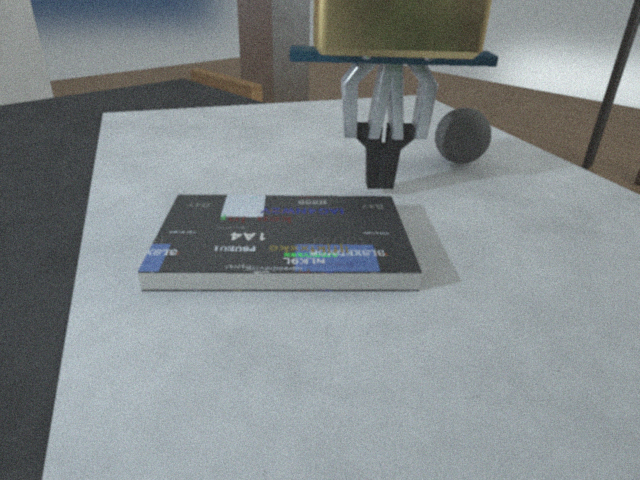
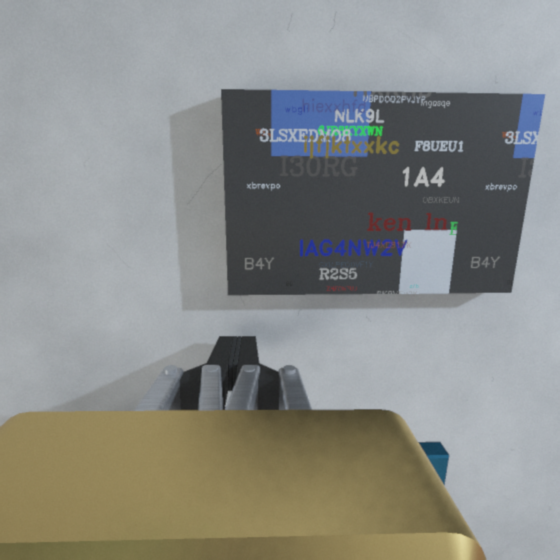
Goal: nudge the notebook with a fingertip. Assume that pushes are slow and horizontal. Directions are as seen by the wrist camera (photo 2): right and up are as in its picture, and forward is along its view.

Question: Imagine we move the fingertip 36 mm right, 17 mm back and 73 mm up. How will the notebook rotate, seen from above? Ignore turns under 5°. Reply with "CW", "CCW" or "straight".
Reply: CW
